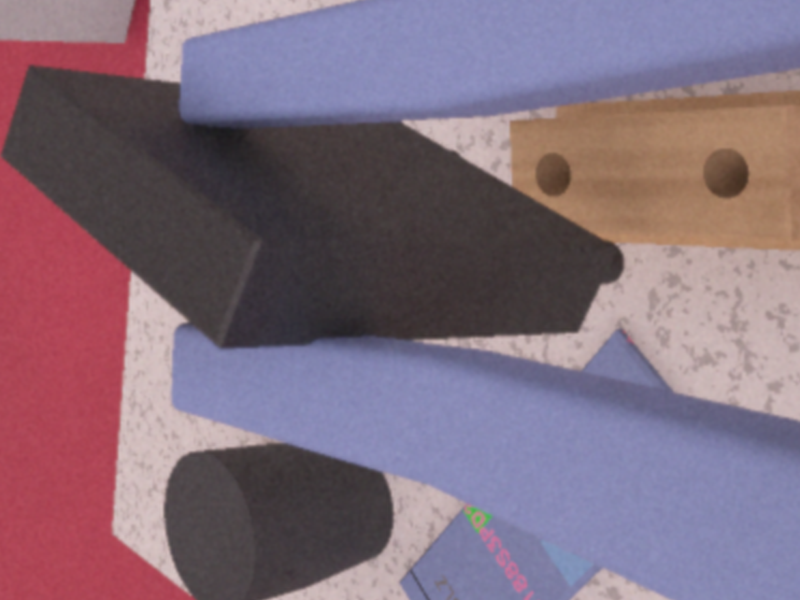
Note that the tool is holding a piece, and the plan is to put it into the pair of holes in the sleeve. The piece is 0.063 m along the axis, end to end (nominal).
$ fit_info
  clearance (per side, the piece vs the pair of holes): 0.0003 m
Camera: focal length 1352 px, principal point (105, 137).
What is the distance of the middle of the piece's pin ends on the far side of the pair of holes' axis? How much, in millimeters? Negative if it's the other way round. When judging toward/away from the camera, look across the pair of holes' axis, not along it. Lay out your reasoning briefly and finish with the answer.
Tip at (525, 213), pair of holes at (633, 174)
Gap along the axis ≈ 10.4 mm
Pushed straight in, it lands at (584, 209)
Its miss has a component of 52.1 px further from the camera
Scale that way ≈ 6.9 px/mm
Offset = 52.1 / 6.9 = 7.6 mm
Answer: 7.6

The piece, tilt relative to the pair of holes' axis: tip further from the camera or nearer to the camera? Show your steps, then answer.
Tip at (525, 213)
50 mm back along its center line: (217, 198)
If it were straight, that would be at (174, 235)
The difference has a component of 40.0 px nearer to the camera
At about 5.81 px/mm, that's 40.0 / 5.81 = 6.9 mm
Its back end leans asin(6.9 / 50) = 8° that way, so its tip points further from the camera
Answer: Further

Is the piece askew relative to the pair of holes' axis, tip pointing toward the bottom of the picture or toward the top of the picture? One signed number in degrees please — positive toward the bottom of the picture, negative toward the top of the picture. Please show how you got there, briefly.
Tip at (525, 213)
50 mm back along its center line: (217, 198)
If it were straight, that would be at (174, 235)
The difference has a component of 34.7 px toward the top of the picture
At about 10.25 px/mm, that's 34.7 / 10.25 = 3.4 mm
Its back end leans asin(3.4 / 50) = 4° that way, so its tip points toward the bottom of the picture
Answer: 4

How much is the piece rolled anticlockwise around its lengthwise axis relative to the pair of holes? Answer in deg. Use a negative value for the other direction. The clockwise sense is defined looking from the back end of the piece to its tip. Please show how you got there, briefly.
Across its tip, its midline runs from (517, 231) to (533, 195)
Matched to the pair of holes, that would run from (524, 233) to (525, 192)
So it's rolled about 26° clockwise
Answer: -26

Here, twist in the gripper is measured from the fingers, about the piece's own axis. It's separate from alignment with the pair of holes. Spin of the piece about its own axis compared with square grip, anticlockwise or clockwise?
Clockwise

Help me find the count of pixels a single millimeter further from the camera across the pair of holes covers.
7.2

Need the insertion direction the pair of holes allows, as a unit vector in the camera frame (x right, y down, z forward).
[0.86, -0.01, 0.51]

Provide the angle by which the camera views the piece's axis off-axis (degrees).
34
